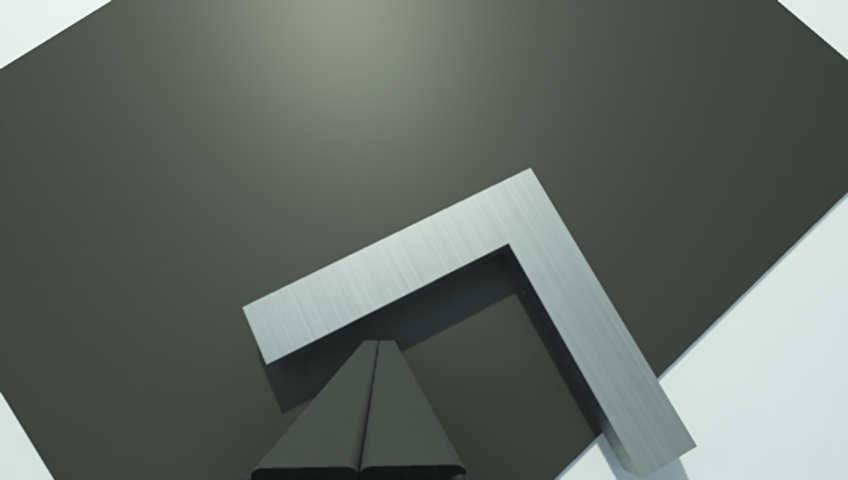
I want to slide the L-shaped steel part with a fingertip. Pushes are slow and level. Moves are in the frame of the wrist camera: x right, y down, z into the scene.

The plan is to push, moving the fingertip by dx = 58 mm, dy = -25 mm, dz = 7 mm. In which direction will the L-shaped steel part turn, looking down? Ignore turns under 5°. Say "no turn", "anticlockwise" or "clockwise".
no turn
